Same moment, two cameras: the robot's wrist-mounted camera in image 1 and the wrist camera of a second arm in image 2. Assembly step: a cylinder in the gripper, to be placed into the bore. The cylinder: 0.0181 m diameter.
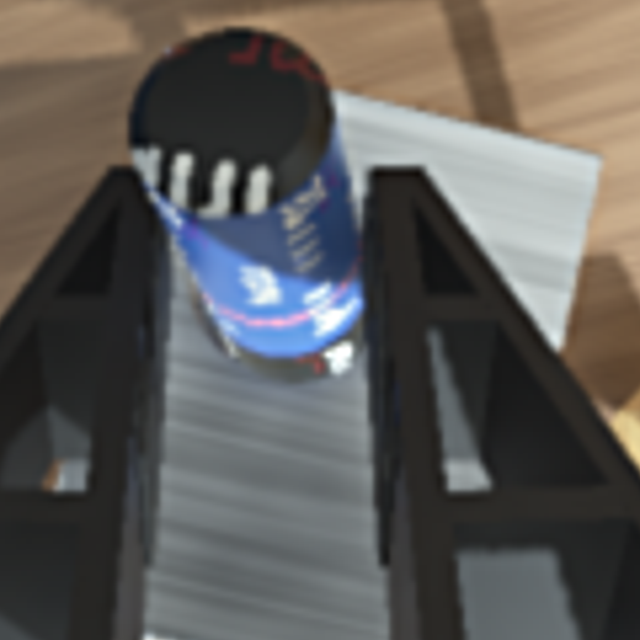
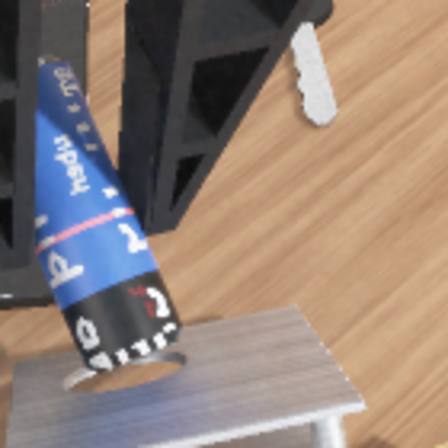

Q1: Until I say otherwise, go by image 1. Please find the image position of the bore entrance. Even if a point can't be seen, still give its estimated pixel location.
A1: (282, 279)
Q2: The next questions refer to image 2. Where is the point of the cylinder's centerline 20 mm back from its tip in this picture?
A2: (93, 250)
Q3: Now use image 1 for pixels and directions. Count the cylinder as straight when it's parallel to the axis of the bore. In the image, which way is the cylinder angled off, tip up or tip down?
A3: Tip down
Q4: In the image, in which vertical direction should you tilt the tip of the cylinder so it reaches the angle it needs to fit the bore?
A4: Up
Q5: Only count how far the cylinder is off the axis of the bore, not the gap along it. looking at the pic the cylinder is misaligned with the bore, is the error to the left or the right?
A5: to the right
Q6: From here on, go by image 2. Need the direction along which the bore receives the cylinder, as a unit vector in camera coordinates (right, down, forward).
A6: [0.17, 0.97, 0.19]
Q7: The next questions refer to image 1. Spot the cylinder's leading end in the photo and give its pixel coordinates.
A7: (299, 312)
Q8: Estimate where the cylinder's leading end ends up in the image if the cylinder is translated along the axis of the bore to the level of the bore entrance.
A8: (299, 312)
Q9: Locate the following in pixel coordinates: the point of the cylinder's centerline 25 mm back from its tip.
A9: (271, 232)
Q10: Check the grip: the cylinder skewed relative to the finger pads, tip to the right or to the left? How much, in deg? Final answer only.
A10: right, 8 deg
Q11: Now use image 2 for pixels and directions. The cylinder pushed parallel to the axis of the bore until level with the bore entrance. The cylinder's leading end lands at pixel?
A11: (142, 372)
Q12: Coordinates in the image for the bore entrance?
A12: (124, 371)
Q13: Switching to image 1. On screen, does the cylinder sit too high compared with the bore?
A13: No
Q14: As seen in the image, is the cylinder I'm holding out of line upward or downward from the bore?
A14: downward
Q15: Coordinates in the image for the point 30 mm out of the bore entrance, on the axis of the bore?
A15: (285, 272)
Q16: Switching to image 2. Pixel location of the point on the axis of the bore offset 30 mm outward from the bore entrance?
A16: (90, 202)
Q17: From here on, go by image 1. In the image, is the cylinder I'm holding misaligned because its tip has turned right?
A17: Yes
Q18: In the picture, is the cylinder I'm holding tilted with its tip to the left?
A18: No
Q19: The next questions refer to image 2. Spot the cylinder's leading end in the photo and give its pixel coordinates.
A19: (139, 358)
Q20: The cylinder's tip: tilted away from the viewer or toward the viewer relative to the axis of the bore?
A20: toward
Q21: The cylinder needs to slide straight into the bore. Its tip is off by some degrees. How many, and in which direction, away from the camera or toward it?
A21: 16 degrees, toward the camera.
